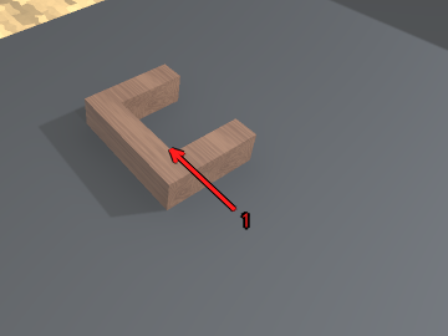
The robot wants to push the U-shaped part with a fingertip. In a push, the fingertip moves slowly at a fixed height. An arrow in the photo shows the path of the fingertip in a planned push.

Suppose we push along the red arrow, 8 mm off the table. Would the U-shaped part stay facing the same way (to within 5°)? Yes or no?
Yes
